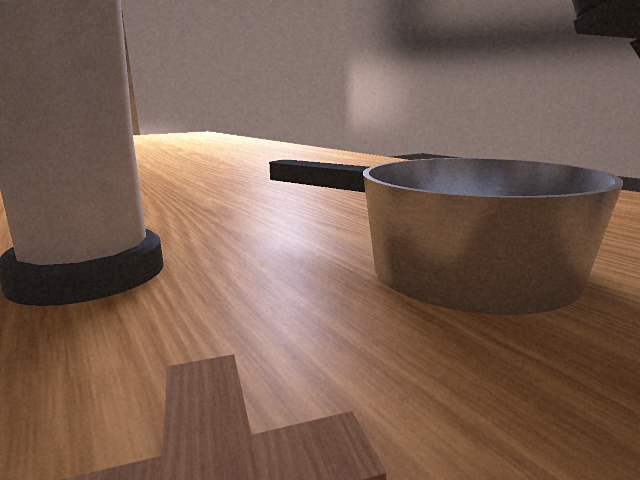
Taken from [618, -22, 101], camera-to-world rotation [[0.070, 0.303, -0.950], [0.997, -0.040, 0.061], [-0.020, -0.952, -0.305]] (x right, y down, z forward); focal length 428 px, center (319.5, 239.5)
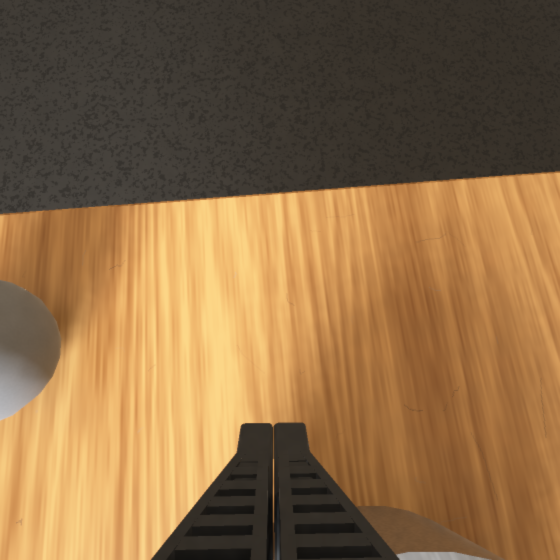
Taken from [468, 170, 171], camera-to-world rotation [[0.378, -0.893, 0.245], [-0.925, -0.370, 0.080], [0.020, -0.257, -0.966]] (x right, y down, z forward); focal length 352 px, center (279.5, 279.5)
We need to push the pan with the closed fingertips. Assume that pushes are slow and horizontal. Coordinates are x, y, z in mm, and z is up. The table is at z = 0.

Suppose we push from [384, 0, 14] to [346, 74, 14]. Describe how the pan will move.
It slides, and turns clockwise by about 40° (seen from above).
